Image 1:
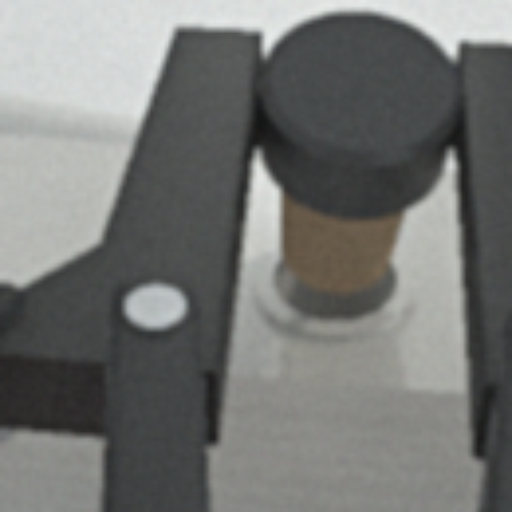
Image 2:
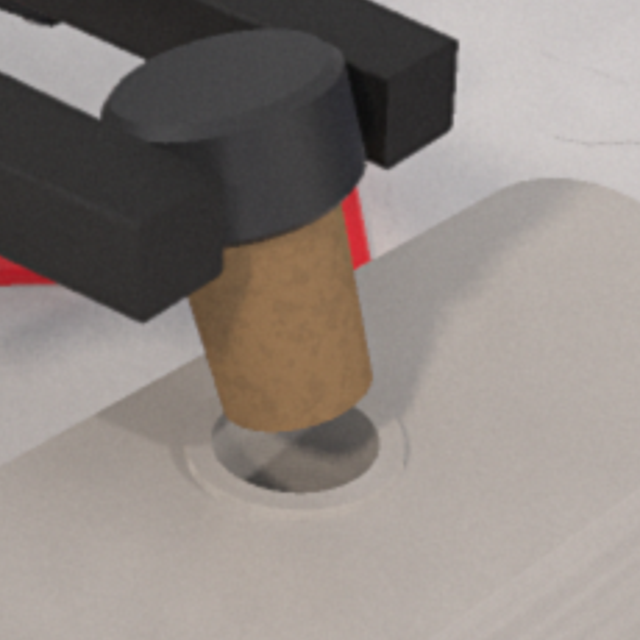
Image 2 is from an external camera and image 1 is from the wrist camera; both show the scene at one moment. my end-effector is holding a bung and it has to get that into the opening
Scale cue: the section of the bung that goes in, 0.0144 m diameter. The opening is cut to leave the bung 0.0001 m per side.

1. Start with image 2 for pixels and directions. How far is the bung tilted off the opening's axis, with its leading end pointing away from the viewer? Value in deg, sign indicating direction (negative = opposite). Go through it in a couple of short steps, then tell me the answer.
If it were straight, the bung would be seen about 54° from end-on
It's seen about 61° from end-on
Its upper end leans 61 - 54 = 7° away from the viewer, so its leading end points toward the viewer
Final answer: -7

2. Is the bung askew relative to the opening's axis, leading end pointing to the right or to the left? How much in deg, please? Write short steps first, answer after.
Leading end at (297, 390)
20 mm back along its center line: (245, 181)
If it were straight, that would be at (306, 189)
The difference has a component of 62.1 px to the left
At about 12.29 px/mm, that's 62.1 / 12.29 = 5.1 mm
Its upper end leans asin(5.1 / 20) = 15° that way, so its leading end points to the right
Final answer: right, 15 degrees
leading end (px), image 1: (336, 244)
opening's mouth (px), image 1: (335, 278)
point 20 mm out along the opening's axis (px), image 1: (339, 141)
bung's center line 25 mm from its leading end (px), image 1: (358, 107)
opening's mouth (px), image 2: (295, 440)
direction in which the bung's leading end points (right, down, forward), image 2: [0.21, 0.89, 0.39]
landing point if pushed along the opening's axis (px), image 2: (295, 439)
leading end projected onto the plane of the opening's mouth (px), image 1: (335, 278)

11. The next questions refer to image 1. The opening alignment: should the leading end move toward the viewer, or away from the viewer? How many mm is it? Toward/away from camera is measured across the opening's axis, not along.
0.0 mm

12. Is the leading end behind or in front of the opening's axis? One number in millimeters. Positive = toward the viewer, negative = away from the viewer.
0.0
